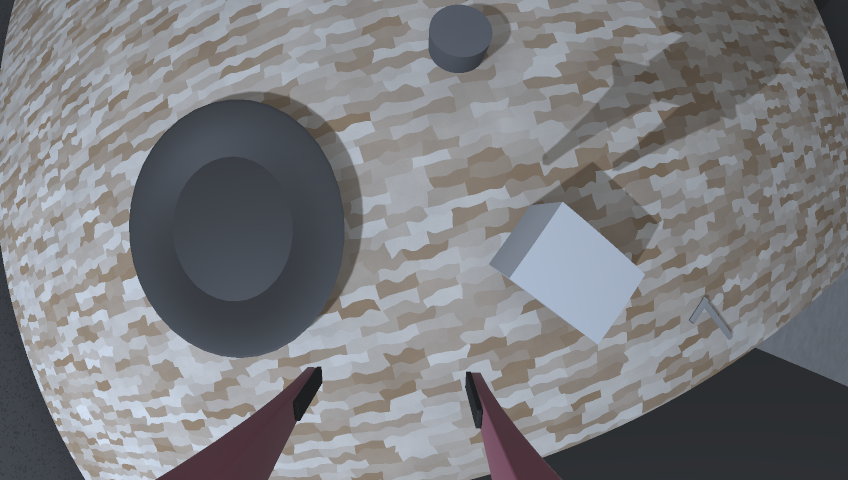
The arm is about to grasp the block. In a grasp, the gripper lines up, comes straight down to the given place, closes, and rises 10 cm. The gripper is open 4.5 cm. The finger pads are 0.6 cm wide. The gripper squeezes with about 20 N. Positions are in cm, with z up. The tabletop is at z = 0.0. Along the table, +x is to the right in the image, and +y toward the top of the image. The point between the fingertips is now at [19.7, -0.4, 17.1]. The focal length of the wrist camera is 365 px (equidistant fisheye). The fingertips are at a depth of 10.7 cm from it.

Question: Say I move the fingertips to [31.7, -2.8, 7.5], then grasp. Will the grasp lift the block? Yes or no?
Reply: No

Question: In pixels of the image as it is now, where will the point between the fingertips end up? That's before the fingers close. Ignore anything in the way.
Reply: [599, 337]

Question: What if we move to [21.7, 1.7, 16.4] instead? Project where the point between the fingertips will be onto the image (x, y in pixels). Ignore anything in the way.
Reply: [457, 308]

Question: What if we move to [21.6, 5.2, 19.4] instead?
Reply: [469, 191]

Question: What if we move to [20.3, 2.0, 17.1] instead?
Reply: [412, 306]
